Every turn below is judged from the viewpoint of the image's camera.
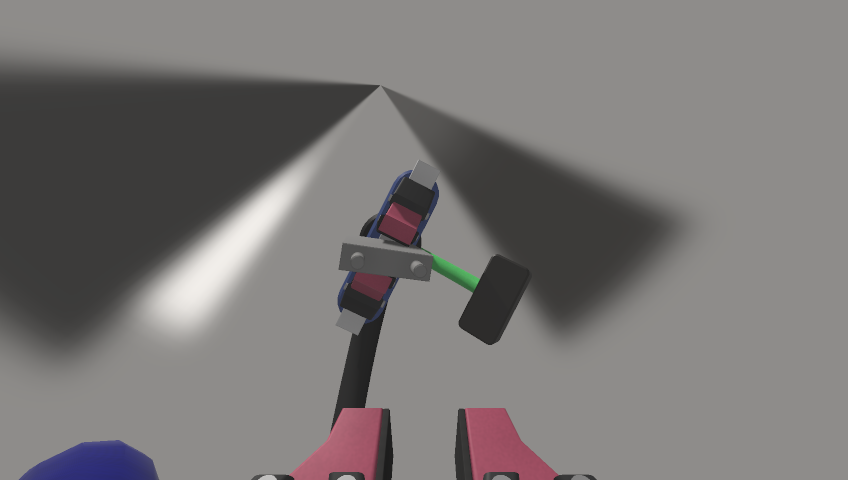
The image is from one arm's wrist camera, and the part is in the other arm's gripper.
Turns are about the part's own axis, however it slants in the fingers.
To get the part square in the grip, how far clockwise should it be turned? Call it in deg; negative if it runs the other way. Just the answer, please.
+17.4
